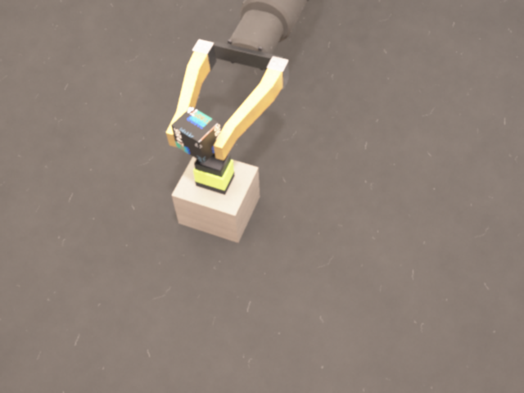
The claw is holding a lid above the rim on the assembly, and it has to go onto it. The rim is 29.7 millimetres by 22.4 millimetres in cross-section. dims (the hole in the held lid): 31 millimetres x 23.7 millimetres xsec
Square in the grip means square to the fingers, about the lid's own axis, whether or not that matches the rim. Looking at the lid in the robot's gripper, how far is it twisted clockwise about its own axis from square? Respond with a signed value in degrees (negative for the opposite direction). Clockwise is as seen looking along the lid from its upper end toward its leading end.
17
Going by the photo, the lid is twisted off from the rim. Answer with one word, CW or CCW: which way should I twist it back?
CCW
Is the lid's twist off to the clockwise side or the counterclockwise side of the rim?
clockwise
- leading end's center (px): (199, 145)
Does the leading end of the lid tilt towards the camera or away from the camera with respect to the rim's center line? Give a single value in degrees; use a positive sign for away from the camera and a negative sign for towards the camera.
-1
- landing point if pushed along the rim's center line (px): (201, 157)
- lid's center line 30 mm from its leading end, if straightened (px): (196, 125)
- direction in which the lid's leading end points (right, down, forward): [0.06, 0.56, 0.82]
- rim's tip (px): (212, 159)
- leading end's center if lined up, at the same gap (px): (210, 147)
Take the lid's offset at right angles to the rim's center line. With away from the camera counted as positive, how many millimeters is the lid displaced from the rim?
4 mm
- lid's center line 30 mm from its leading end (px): (195, 125)
